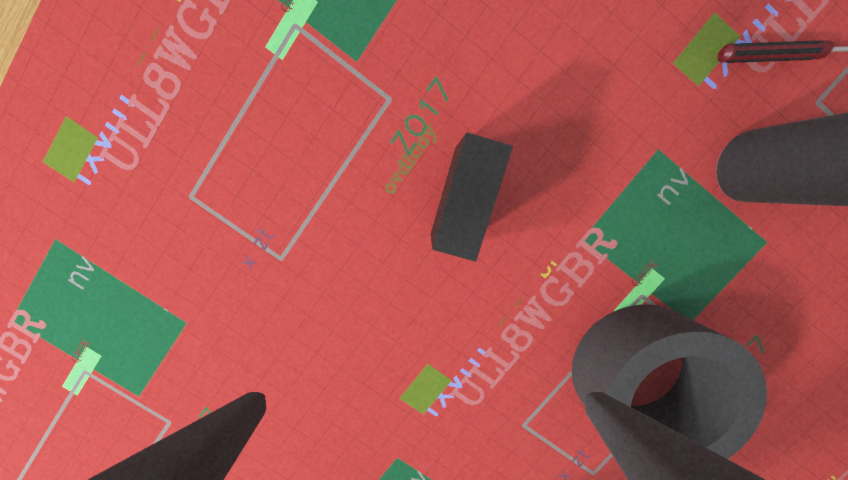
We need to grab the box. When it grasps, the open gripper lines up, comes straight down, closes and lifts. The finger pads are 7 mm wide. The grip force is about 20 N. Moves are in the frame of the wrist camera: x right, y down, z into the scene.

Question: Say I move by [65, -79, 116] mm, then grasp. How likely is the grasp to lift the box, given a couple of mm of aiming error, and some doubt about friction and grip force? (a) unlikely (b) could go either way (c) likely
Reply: a

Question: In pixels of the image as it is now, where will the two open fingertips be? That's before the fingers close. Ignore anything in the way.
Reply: [451, 193] and [589, 193]

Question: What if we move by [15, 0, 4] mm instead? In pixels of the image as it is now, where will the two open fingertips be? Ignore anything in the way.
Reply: [322, 395] and [628, 394]

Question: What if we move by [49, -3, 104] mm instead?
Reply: [428, 309] and [574, 308]
